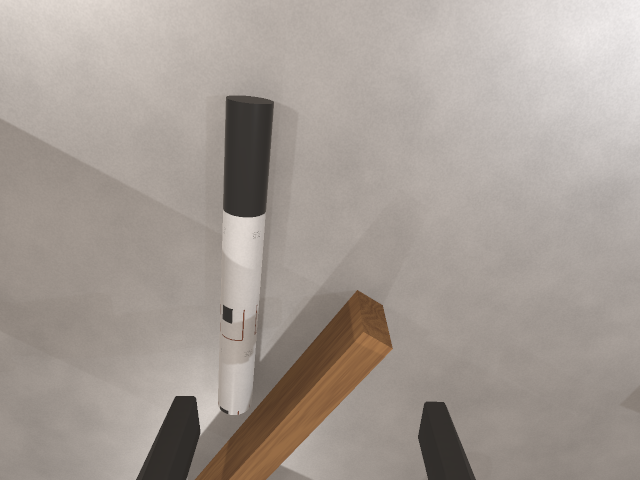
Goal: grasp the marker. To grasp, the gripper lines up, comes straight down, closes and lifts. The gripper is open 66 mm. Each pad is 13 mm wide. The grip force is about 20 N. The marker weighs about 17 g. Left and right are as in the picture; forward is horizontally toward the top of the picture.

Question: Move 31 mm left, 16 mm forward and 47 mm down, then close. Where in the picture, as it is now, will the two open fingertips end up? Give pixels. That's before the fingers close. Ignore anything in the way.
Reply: [144, 285] and [317, 290]

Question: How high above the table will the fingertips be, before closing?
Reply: 20 mm

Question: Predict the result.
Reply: The fingers miss it, and close on air.

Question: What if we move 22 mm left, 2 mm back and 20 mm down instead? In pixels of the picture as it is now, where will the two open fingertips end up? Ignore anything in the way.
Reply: [151, 372] and [344, 377]
